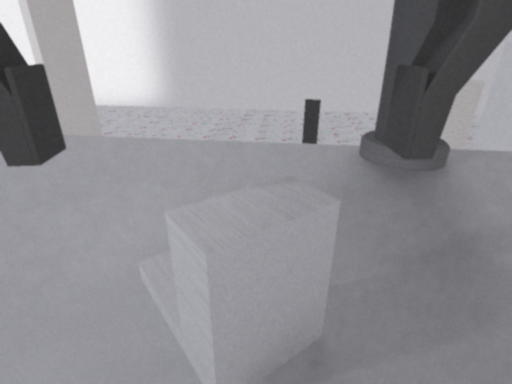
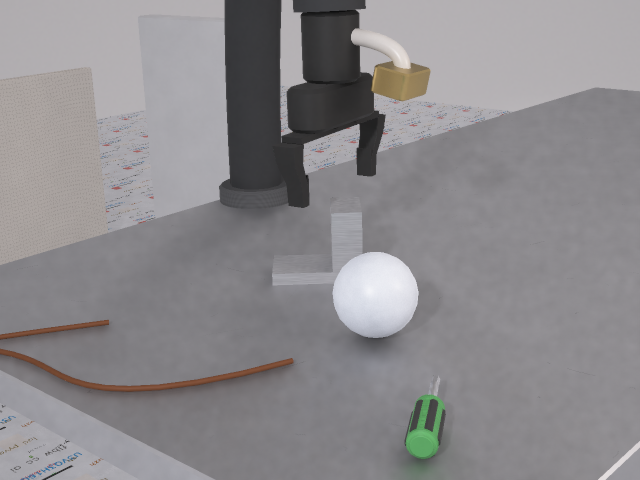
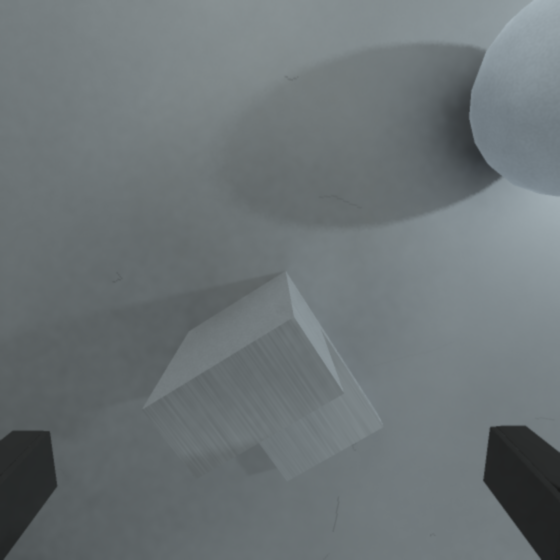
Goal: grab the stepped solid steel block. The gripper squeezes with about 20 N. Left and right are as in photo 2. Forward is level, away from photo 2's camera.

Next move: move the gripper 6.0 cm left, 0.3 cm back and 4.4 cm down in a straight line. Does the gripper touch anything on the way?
No
